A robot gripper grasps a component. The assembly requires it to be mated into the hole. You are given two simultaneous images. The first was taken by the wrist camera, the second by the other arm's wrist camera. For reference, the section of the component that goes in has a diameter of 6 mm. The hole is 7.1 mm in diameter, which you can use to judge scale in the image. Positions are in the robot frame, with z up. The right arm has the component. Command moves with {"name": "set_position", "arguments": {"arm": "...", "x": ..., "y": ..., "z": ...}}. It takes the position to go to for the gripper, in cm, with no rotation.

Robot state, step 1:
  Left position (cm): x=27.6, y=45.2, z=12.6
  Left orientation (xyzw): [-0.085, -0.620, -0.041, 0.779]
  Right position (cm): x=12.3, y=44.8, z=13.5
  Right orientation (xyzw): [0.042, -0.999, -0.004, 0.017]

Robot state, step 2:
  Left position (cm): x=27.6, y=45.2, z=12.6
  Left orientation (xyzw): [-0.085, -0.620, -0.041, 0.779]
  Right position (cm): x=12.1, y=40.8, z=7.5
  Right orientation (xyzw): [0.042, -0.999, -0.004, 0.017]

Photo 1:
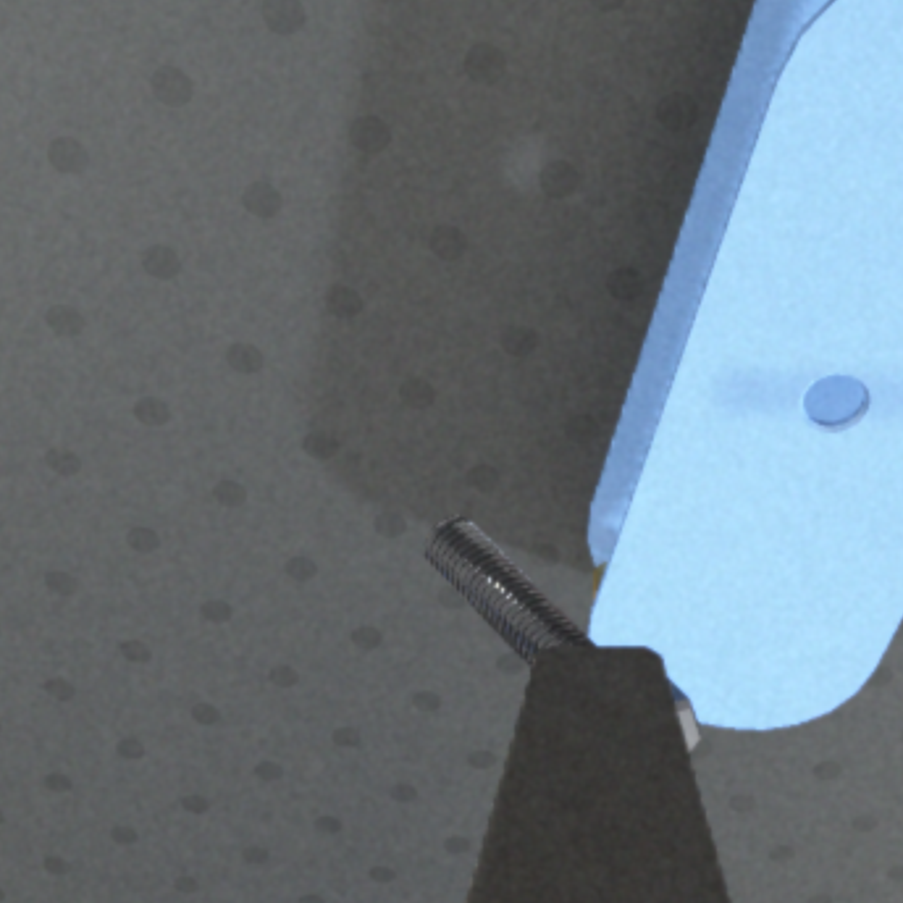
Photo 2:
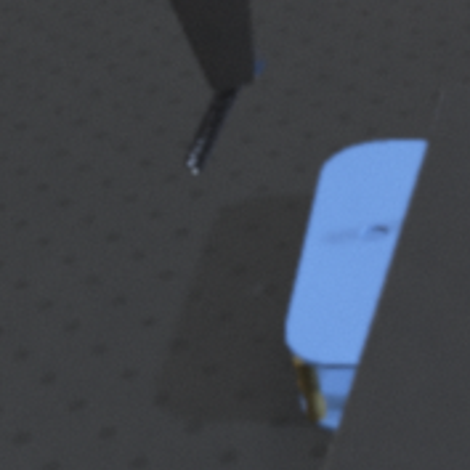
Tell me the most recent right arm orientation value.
[0.042, -0.999, -0.004, 0.017]
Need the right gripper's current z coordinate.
7.5
